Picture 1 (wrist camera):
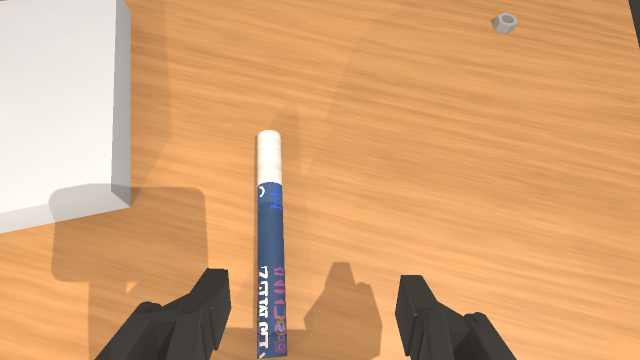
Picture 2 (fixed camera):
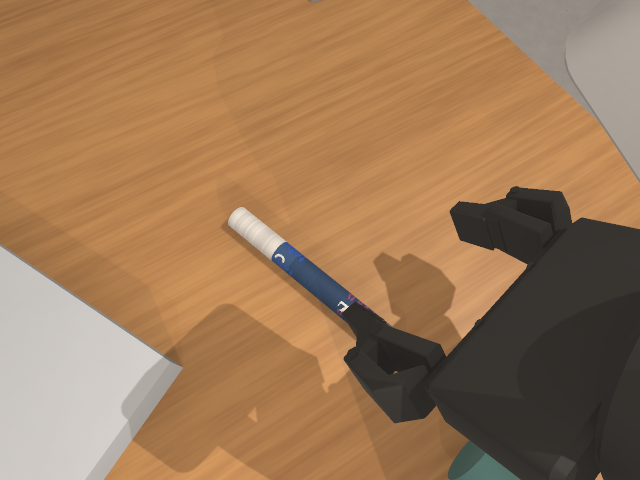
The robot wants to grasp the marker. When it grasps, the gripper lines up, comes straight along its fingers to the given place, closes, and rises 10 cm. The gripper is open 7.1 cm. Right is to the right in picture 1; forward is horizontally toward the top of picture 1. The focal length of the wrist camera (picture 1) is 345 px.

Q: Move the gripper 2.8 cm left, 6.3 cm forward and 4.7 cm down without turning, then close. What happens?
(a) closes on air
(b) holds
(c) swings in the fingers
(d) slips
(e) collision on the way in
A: b

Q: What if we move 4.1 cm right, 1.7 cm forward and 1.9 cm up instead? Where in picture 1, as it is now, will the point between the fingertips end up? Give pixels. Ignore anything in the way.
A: [416, 241]

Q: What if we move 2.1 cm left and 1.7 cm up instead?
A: [259, 284]

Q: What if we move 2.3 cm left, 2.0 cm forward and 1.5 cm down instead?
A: [266, 254]

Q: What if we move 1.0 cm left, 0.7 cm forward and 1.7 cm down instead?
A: [293, 281]

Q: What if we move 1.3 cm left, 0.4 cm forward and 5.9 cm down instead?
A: [290, 300]

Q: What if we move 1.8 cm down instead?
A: [313, 297]

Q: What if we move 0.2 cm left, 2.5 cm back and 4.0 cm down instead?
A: [309, 357]

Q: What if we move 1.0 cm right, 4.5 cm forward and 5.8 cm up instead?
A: [347, 124]
